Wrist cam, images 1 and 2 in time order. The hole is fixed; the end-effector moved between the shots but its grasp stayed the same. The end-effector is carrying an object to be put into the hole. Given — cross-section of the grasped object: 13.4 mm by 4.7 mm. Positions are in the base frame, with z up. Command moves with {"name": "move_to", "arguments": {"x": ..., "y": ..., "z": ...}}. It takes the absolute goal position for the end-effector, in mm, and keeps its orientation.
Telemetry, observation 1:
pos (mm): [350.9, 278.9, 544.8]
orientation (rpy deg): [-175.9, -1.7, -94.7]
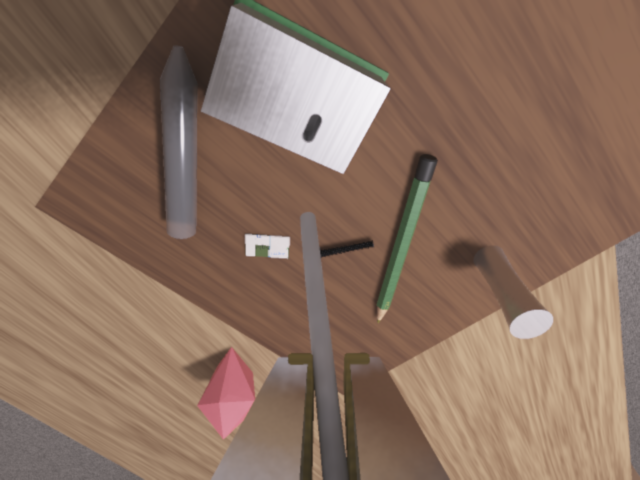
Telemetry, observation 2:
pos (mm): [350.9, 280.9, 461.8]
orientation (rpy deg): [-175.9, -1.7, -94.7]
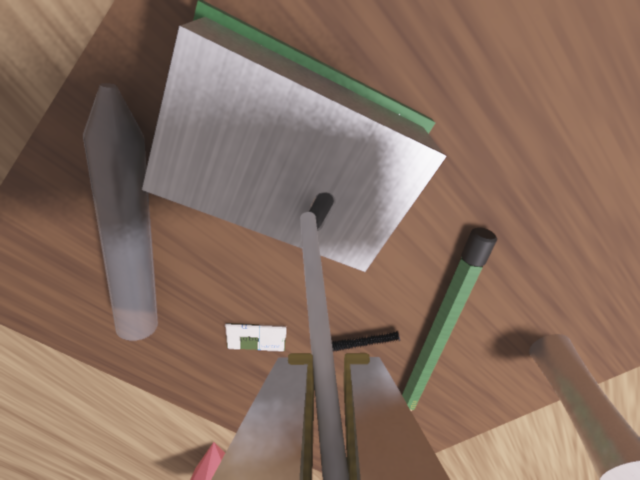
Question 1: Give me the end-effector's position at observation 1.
[350.9, 278.9, 544.8]
